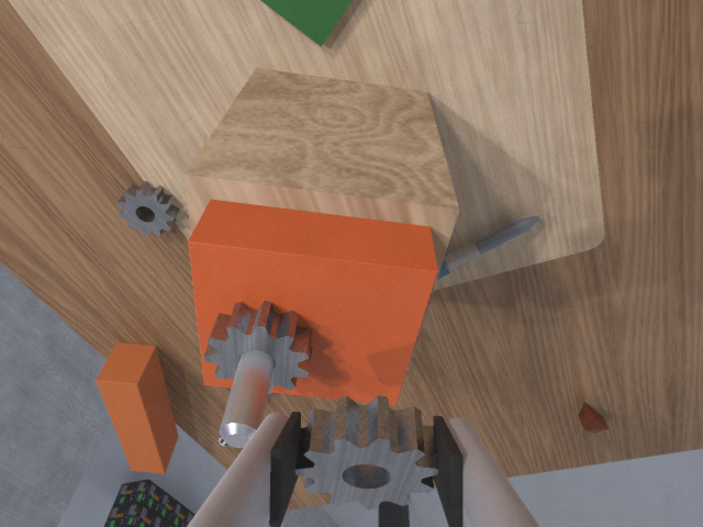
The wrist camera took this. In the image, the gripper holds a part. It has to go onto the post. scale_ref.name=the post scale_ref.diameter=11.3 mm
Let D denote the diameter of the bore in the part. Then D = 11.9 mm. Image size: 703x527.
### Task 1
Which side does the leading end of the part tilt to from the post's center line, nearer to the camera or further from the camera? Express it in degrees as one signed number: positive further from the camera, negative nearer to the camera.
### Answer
0.0
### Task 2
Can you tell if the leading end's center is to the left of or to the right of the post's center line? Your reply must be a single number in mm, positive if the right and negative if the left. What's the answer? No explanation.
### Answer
34.2
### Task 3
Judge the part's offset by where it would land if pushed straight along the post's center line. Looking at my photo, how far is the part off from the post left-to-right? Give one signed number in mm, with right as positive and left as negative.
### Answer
+34.2 mm
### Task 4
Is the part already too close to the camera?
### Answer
Yes
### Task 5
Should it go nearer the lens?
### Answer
No
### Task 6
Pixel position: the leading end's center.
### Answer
[367, 434]
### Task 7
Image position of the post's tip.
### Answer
[237, 441]
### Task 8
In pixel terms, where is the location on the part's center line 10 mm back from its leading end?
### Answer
[366, 473]
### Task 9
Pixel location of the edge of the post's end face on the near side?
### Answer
[237, 434]
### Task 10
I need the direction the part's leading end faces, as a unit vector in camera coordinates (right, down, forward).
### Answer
[0.04, -0.61, 0.79]
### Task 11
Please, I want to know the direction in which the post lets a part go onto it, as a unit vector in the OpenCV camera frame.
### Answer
[0.04, -0.61, 0.79]
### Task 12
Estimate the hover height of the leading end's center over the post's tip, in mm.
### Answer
2.2
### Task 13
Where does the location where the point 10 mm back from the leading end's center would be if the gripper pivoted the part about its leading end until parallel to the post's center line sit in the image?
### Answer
[366, 473]
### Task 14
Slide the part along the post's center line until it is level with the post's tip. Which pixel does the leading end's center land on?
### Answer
[367, 427]
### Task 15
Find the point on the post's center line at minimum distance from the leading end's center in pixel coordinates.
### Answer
[235, 448]
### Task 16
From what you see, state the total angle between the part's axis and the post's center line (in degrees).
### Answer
0.0
